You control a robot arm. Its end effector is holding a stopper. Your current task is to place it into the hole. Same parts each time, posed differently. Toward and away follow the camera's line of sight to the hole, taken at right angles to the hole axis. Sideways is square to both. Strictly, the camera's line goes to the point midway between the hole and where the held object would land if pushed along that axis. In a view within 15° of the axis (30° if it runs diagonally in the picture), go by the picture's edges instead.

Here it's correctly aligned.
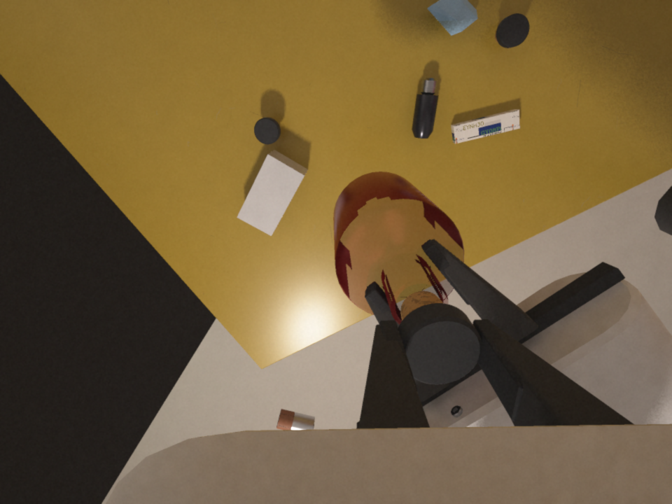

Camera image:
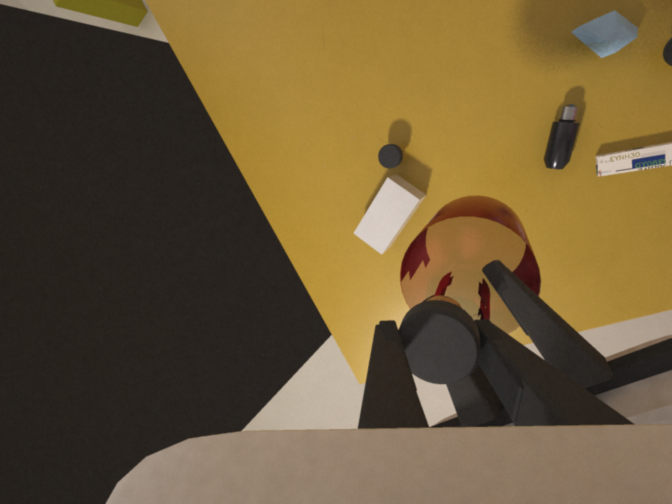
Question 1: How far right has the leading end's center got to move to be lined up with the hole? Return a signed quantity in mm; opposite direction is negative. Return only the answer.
+5.5

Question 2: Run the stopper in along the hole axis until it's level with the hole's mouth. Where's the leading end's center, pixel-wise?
[442, 312]

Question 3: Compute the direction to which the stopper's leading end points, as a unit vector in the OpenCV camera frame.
[0.33, -0.23, 0.91]

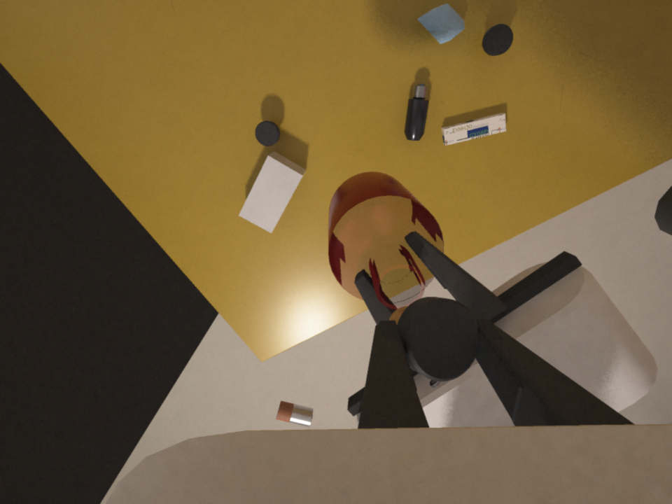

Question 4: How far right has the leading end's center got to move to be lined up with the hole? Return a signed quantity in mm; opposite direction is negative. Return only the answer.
+3.0

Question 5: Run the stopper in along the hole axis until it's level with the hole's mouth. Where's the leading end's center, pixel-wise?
[395, 294]

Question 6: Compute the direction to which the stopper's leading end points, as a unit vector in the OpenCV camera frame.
[-0.26, 0.05, 0.97]

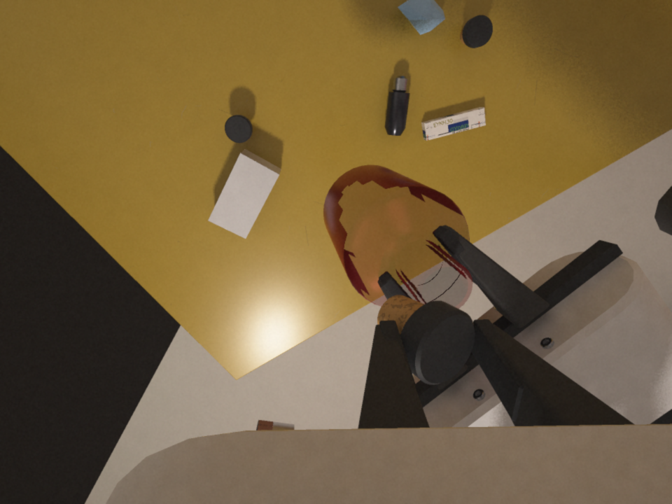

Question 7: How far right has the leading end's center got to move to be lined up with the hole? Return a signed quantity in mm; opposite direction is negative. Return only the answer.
+19.8

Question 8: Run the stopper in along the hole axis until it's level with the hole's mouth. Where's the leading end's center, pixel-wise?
[391, 310]

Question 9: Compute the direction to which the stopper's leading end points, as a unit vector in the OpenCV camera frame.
[-0.50, -0.26, 0.83]

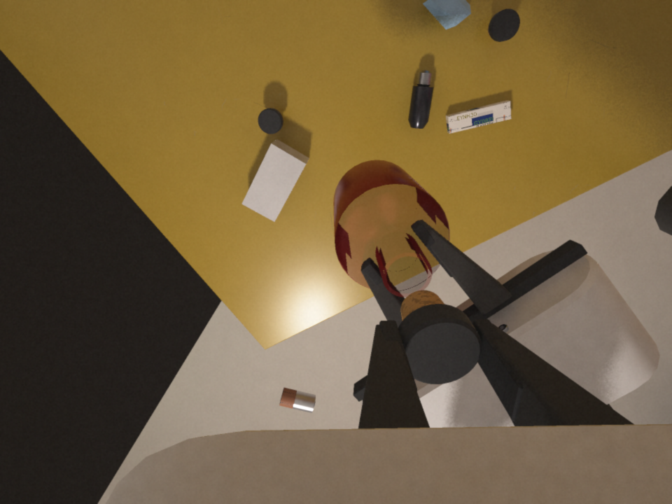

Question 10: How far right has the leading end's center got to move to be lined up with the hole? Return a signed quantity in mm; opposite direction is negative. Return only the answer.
+0.1

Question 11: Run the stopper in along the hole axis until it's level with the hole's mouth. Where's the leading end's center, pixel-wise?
[407, 275]

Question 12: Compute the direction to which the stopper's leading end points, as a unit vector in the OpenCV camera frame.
[-0.02, -0.39, 0.92]

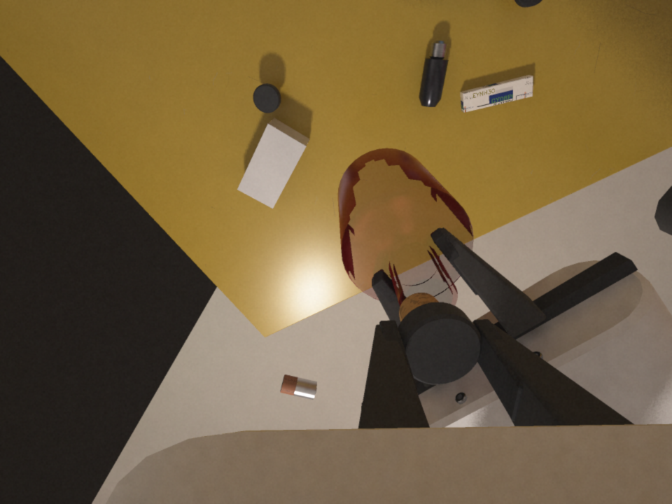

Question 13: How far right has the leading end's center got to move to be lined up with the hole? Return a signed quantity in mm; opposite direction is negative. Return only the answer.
+4.5

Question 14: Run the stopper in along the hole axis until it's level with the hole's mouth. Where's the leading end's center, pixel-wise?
[417, 306]

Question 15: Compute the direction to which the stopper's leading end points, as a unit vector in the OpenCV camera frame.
[-0.04, -0.32, 0.95]

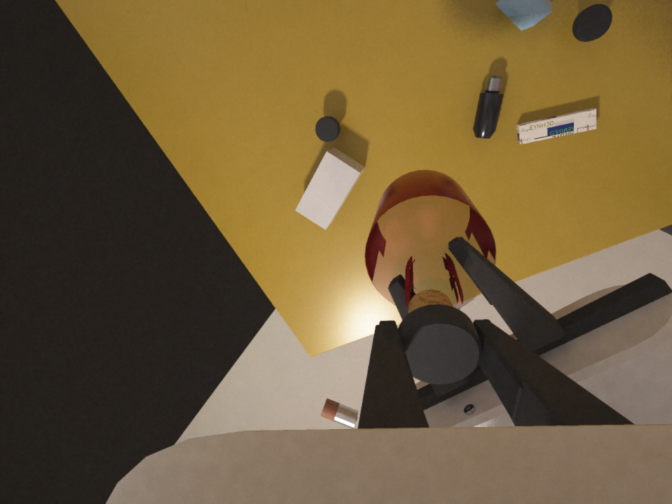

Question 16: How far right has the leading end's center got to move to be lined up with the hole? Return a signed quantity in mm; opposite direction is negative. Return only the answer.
+1.7

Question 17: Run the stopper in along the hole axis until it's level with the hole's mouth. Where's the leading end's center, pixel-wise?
[429, 298]

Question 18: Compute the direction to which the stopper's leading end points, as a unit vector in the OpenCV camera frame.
[0.13, -0.41, 0.90]

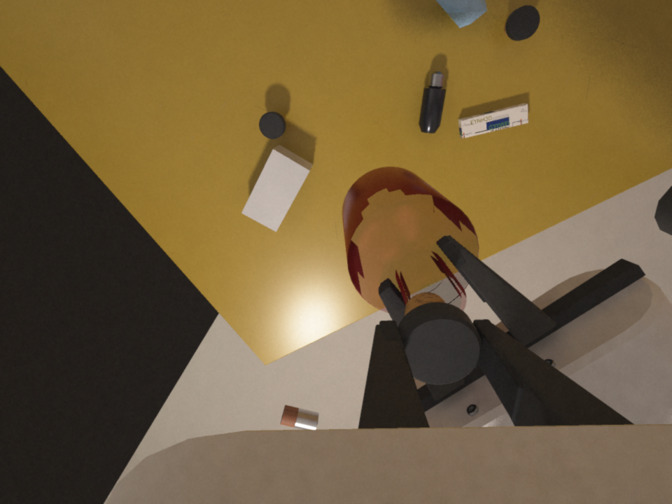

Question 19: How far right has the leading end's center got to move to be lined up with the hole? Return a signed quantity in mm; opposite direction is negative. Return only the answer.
+4.8

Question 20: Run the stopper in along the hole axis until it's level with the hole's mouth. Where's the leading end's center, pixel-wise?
[425, 309]

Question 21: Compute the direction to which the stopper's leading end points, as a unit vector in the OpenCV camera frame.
[0.06, -0.32, 0.94]
